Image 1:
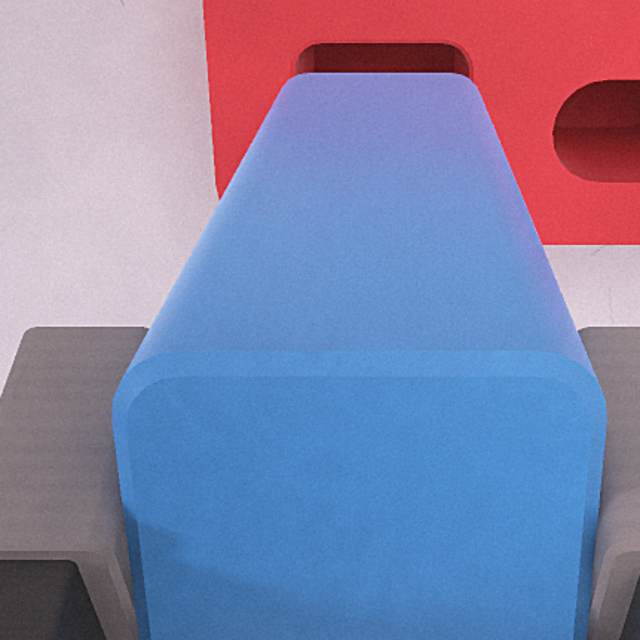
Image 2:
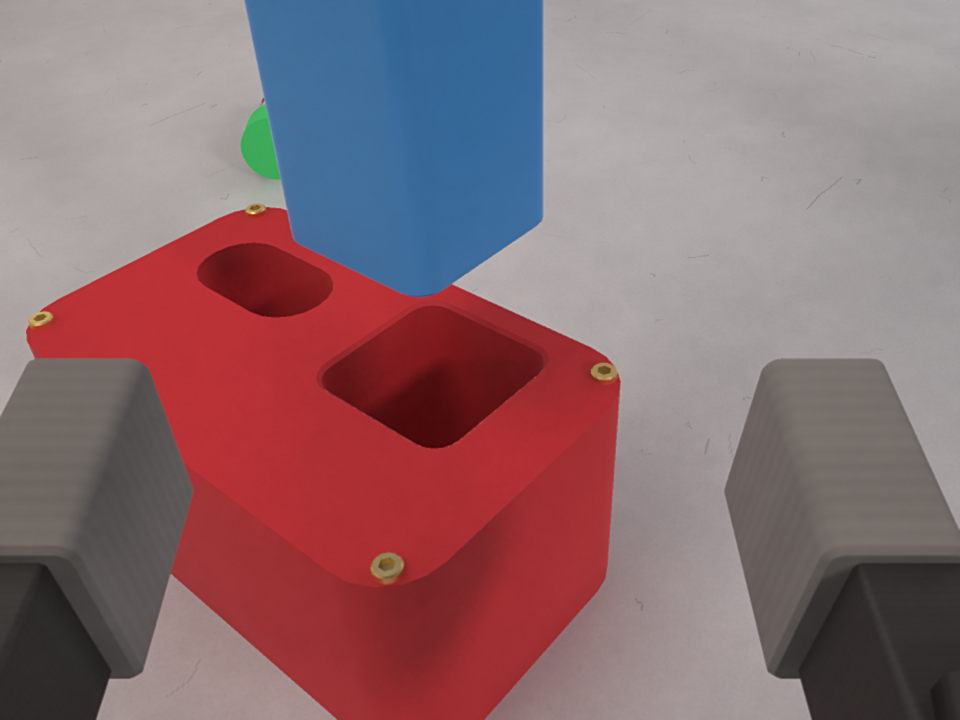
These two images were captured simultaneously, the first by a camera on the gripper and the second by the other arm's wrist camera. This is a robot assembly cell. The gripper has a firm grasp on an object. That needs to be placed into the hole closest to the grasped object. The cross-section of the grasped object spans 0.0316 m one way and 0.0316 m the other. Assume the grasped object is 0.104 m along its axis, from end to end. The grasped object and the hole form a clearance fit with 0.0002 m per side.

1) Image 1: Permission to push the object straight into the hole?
Yes. It's lined up and straight, so guide it straight in.
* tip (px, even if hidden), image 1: [380, 172]
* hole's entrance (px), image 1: [382, 132]
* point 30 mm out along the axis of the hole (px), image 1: [380, 174]
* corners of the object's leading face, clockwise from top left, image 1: [285, 79], [474, 79], [468, 258], [292, 258]
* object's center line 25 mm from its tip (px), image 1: [378, 219]
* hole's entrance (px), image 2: [432, 366]
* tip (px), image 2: [419, 230]
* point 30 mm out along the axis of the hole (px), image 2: [418, 223]
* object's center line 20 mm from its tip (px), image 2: [407, 113]
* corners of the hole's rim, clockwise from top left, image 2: [309, 377], [428, 296], [555, 356], [438, 454]
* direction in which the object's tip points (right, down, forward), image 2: [0.04, 0.78, 0.63]
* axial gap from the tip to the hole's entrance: 2.88 cm
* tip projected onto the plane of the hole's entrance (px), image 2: [432, 366]
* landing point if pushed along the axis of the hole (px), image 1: [382, 132]
